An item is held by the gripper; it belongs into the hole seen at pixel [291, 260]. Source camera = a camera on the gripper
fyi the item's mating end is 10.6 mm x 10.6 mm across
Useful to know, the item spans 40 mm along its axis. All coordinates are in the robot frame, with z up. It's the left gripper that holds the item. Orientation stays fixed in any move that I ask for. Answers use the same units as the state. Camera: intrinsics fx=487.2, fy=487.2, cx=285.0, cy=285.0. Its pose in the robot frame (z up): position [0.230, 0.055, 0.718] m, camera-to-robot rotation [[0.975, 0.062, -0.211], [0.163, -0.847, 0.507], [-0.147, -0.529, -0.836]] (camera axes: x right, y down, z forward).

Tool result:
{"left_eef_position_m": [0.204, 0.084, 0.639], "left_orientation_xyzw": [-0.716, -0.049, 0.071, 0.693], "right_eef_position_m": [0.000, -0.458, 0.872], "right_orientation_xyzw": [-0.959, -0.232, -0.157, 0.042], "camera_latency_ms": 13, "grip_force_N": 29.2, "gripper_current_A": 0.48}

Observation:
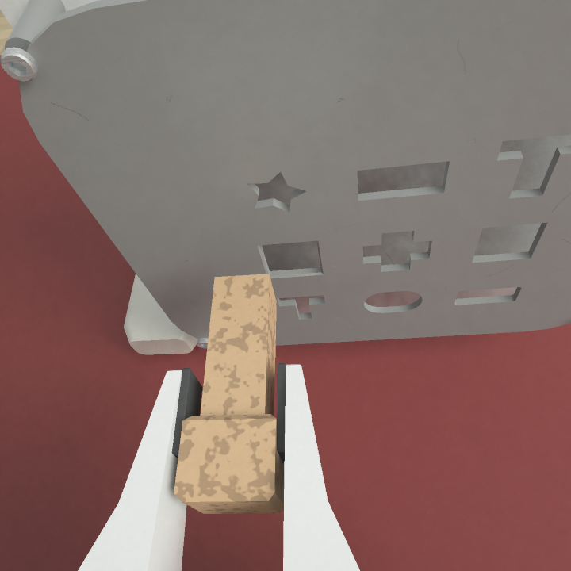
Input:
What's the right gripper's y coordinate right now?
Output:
-0.458
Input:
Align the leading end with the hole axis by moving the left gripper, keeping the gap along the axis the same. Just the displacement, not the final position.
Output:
[0.008, 0.001, -0.006]
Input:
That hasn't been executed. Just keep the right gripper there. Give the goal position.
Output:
[0.000, -0.458, 0.872]
